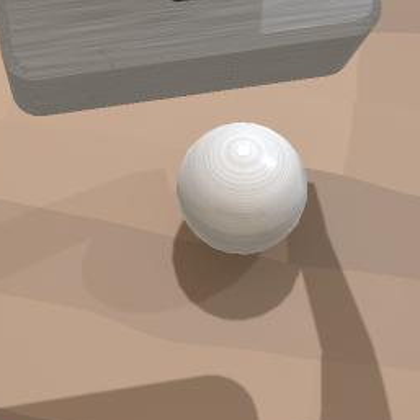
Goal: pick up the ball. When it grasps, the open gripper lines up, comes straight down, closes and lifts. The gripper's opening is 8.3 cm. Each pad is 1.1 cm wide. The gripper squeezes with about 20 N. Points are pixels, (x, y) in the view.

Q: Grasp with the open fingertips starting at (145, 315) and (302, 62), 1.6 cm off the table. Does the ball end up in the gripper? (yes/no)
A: yes
